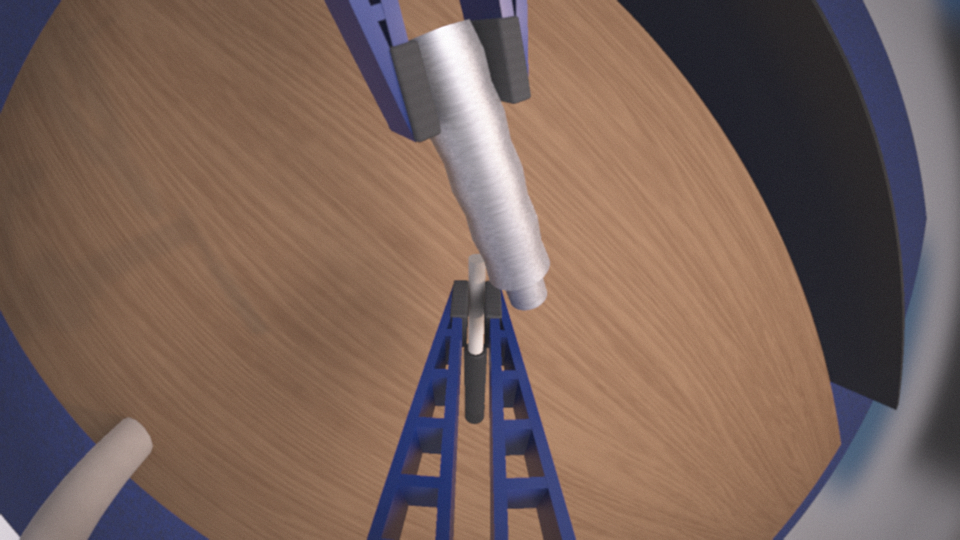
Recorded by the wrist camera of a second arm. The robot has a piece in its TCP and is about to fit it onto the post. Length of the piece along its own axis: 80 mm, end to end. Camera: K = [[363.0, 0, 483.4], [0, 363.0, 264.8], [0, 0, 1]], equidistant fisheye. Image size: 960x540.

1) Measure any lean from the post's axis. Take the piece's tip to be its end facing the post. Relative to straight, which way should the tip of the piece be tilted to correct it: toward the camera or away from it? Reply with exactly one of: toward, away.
toward
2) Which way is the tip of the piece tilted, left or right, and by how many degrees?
Right, 20 degrees
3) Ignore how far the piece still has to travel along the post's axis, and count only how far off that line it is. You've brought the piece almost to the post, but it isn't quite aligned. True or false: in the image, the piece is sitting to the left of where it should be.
False
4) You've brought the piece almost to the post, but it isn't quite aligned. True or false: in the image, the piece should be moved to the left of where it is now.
True
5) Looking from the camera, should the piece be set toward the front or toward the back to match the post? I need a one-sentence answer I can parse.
It should be set toward the back.
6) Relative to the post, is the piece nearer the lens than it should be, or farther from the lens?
Nearer
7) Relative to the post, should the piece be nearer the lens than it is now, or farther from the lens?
Farther
